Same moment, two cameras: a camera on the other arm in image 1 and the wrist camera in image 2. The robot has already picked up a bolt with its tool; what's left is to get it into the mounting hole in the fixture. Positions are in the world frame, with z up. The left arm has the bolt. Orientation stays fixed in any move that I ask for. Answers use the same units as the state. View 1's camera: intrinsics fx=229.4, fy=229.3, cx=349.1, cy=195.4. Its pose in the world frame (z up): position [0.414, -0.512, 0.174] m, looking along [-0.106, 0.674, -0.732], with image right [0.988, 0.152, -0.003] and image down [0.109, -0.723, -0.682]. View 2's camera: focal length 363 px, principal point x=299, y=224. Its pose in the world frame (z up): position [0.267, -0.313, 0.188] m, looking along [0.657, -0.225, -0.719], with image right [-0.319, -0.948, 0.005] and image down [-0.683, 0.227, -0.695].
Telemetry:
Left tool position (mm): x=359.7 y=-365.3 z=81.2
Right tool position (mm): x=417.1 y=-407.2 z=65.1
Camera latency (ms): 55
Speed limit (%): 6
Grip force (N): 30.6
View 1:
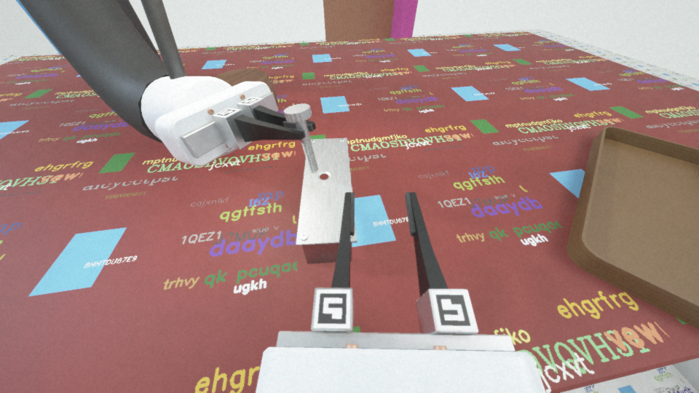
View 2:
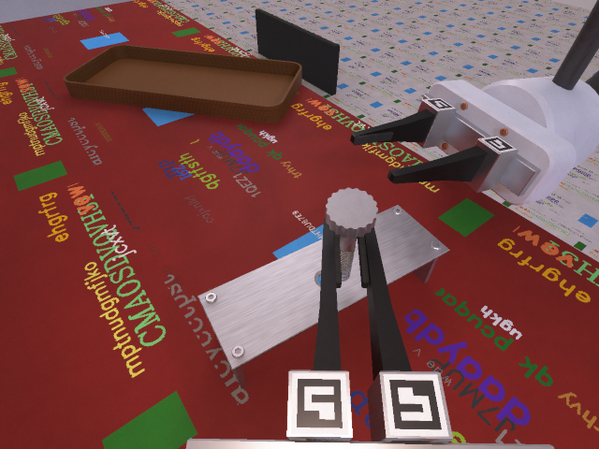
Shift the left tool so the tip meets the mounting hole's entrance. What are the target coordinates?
x=366.5 y=-360.2 z=71.1
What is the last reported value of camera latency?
55 ms
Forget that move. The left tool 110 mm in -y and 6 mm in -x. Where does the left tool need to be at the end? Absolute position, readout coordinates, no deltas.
x=353.7 y=-475.3 z=81.2
